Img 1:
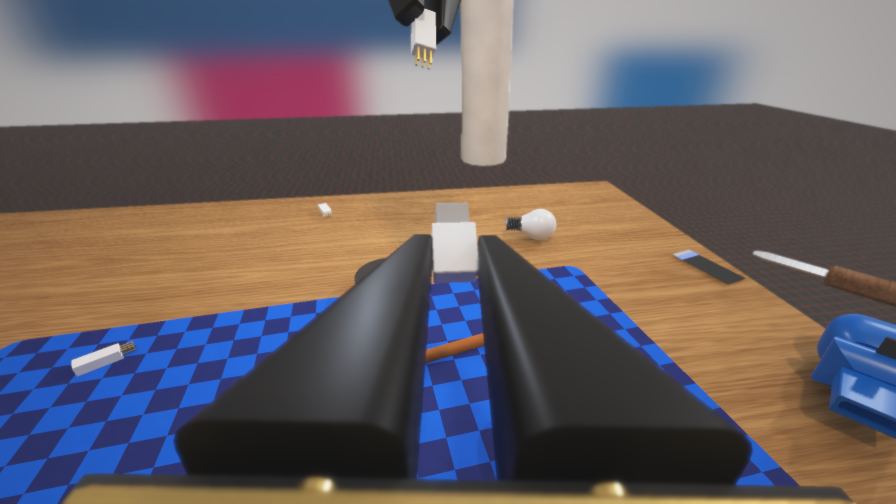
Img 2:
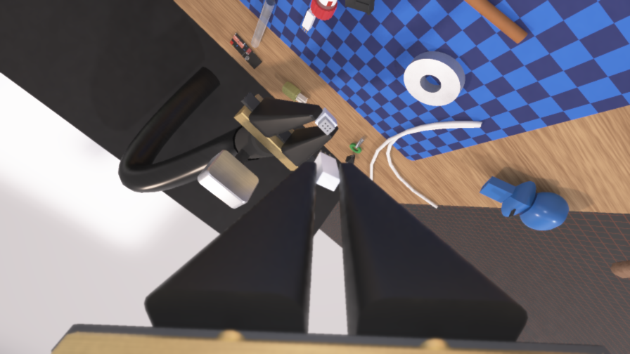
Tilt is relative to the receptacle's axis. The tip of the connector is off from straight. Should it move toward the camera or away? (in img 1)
away
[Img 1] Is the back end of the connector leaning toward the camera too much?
No
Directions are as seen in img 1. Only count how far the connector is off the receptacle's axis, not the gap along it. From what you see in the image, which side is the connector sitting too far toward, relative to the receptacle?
The left
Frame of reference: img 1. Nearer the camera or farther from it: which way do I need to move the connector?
Nearer the camera.
